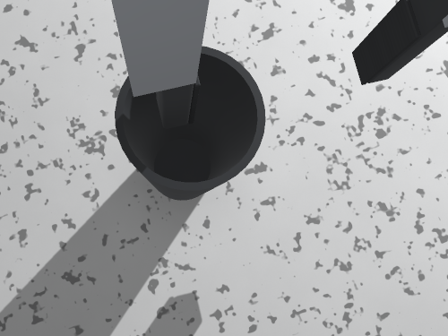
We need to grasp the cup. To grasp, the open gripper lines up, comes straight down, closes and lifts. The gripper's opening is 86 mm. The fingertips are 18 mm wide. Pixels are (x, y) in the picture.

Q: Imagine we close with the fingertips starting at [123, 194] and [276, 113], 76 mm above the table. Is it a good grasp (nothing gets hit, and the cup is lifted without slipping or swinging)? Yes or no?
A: Yes
